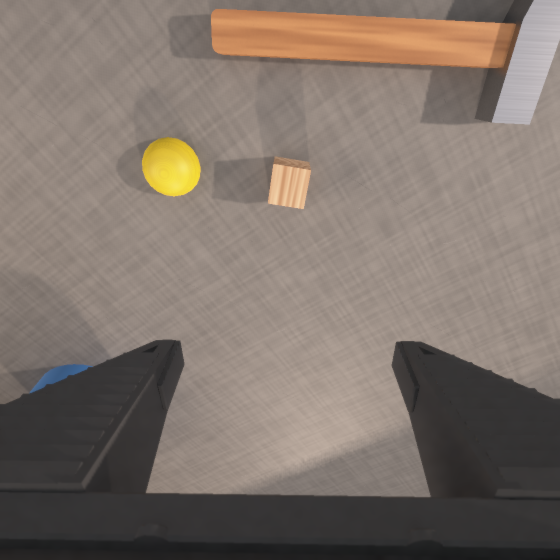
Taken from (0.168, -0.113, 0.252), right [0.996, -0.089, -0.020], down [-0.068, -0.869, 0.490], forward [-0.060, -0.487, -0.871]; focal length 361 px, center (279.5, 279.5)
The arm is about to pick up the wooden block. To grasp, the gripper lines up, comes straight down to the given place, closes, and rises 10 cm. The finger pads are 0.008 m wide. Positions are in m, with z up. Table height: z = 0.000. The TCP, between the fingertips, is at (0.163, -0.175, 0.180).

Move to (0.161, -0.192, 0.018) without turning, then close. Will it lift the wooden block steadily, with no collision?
No

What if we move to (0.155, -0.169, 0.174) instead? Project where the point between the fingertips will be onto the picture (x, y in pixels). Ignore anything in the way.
(256, 321)

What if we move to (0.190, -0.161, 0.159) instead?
(378, 261)
